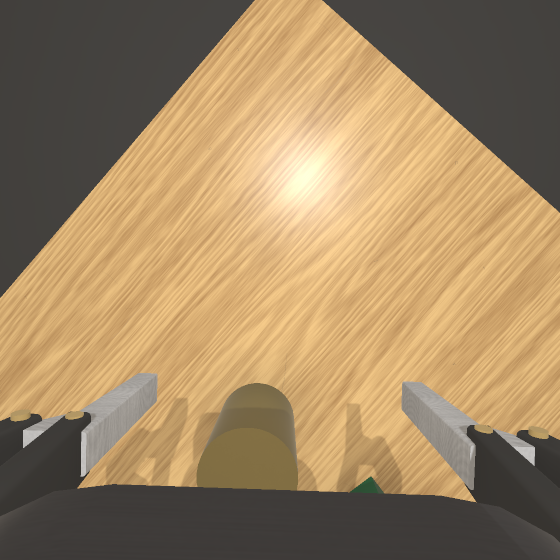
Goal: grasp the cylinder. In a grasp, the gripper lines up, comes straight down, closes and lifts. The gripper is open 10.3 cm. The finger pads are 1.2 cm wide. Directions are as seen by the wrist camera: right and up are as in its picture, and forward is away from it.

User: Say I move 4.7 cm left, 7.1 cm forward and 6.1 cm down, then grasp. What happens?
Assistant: A finger hits the cylinder on the way in.
